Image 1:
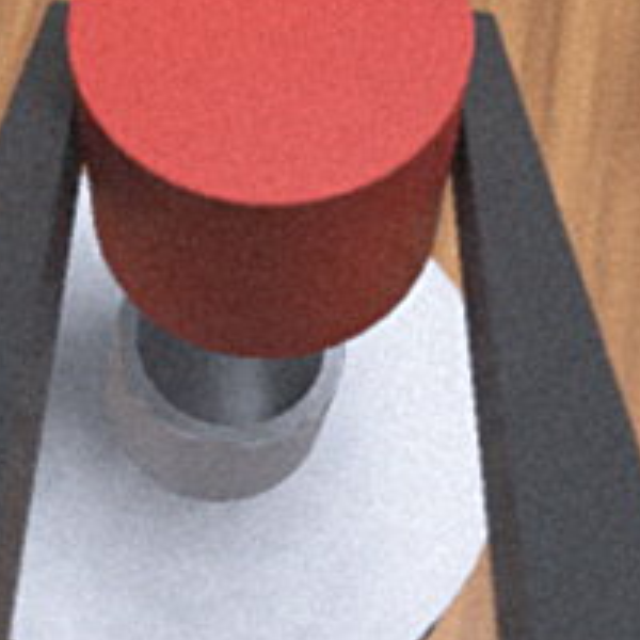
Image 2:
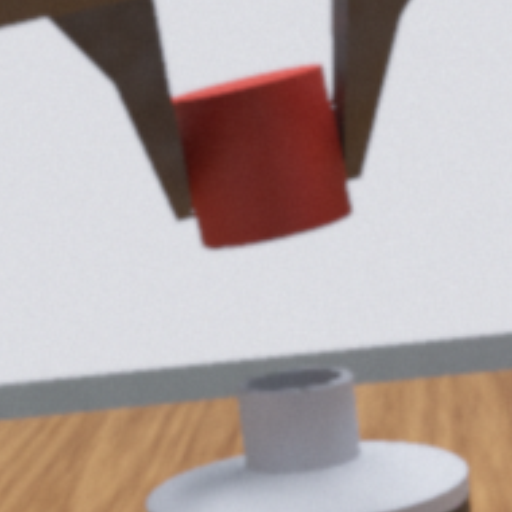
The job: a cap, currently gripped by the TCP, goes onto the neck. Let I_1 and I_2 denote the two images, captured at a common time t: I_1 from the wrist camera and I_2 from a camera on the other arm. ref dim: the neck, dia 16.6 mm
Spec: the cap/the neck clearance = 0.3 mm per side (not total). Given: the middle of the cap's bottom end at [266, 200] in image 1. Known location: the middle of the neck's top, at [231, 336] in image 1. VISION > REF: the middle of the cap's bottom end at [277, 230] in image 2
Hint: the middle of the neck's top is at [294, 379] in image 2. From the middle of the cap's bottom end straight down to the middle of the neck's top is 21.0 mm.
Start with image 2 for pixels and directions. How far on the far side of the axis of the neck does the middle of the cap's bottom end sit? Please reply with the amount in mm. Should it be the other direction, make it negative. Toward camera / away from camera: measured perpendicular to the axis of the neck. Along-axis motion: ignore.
0.1
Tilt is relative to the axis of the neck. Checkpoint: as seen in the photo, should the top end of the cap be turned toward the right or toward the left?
right
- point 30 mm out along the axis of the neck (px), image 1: [285, 131]
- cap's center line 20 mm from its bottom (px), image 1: [270, 28]
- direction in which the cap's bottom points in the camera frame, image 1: [-0.01, 0.48, 0.88]
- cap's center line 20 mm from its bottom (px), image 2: [245, 84]
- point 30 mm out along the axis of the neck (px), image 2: [270, 164]
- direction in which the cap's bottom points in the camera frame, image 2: [0.22, 0.92, 0.32]
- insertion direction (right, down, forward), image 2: [0.12, 0.94, 0.32]
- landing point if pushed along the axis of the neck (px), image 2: [294, 379]
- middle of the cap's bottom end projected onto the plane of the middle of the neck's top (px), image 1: [230, 335]
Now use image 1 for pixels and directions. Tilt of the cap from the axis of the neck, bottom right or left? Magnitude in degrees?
right, 6°
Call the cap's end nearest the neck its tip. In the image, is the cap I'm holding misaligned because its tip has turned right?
Yes
